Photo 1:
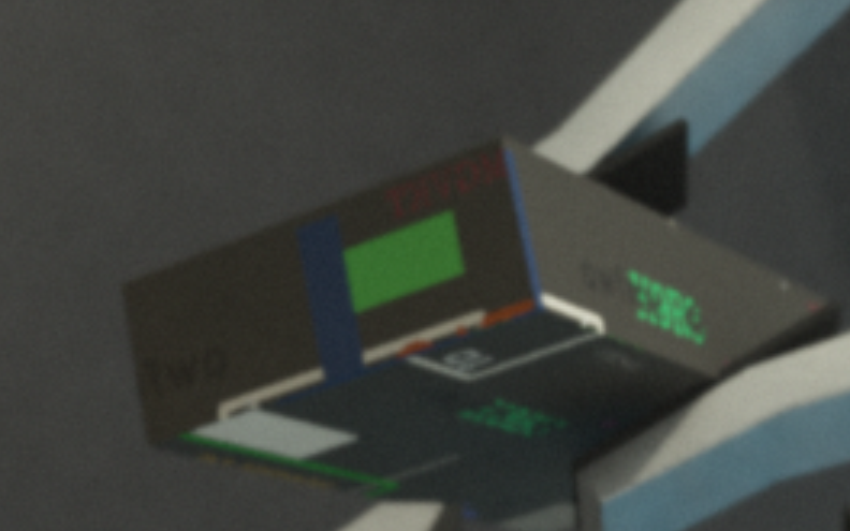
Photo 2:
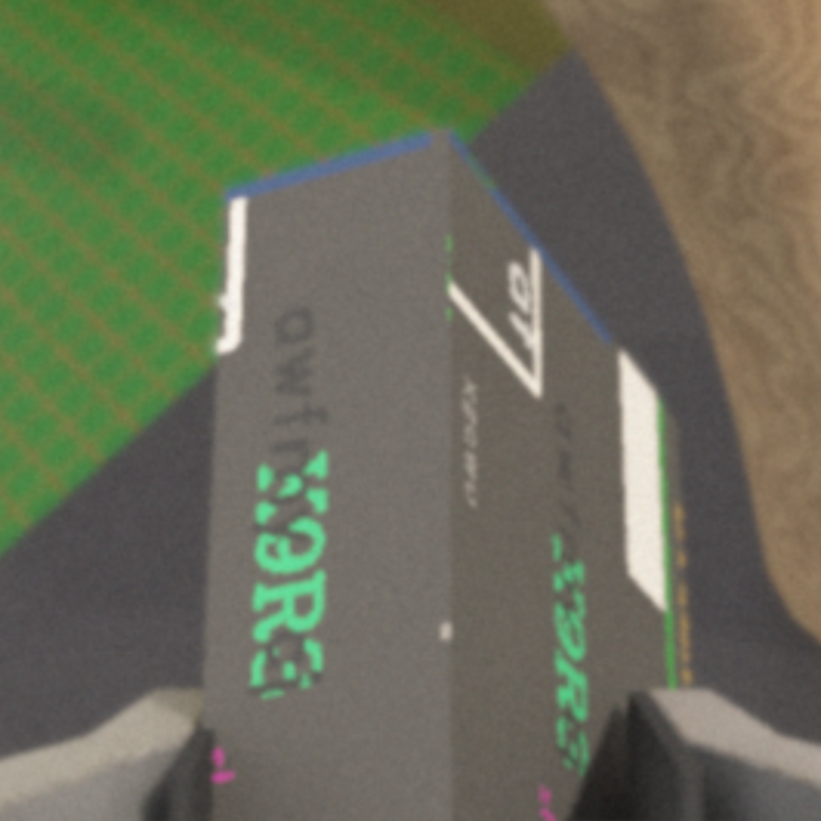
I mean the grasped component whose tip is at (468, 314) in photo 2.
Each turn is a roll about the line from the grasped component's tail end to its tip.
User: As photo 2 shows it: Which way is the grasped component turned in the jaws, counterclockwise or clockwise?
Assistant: Counterclockwise

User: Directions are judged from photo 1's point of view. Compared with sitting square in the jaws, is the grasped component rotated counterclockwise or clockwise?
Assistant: Clockwise

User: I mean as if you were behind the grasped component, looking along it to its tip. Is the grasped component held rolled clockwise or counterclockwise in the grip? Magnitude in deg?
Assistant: Counterclockwise, 26°

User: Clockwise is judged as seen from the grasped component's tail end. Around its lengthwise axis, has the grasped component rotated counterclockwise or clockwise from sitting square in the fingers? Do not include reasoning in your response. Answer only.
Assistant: Counterclockwise

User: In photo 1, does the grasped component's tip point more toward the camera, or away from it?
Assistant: Toward
